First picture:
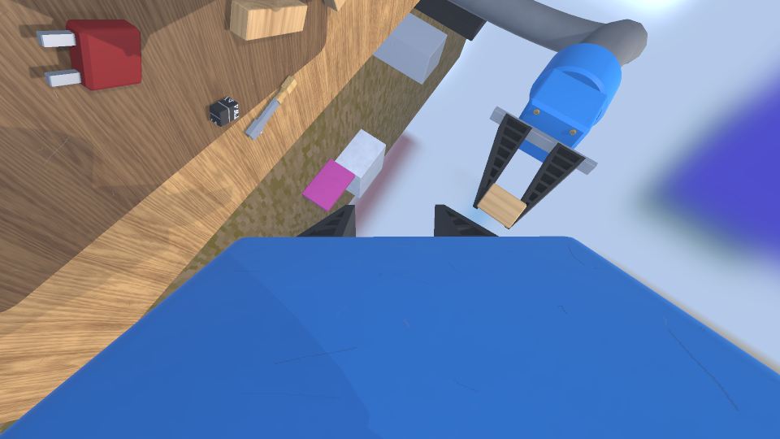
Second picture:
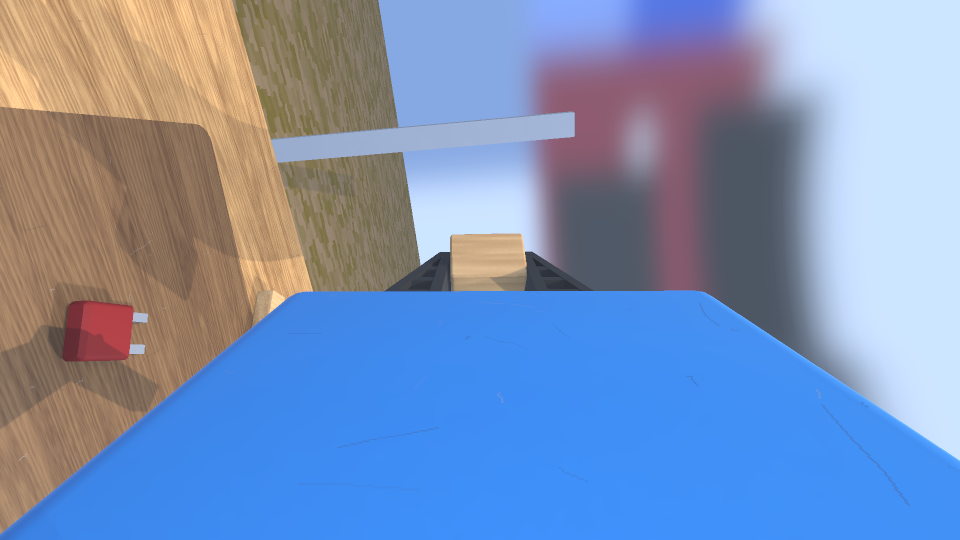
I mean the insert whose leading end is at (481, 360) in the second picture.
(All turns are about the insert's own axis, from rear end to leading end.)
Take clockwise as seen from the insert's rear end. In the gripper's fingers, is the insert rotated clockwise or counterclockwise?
counterclockwise
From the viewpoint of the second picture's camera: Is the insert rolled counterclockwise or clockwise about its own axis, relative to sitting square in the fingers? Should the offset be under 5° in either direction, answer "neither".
neither
